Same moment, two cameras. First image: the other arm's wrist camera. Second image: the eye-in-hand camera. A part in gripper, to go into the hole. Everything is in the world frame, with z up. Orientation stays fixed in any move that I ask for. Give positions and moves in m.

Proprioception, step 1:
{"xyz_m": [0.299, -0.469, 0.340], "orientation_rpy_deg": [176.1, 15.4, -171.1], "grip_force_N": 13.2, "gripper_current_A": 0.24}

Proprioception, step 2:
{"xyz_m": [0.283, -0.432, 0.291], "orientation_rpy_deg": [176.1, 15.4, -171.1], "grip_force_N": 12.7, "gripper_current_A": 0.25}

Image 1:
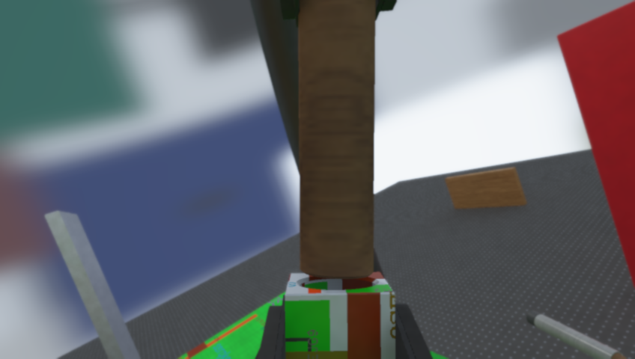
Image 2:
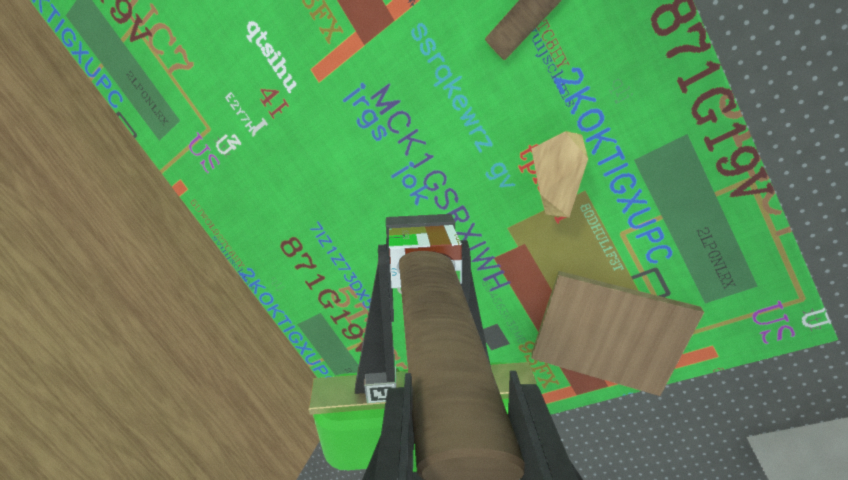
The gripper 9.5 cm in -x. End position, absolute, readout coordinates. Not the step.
[0.188, -0.432, 0.291]
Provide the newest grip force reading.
12.7 N
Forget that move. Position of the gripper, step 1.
[0.299, -0.469, 0.340]
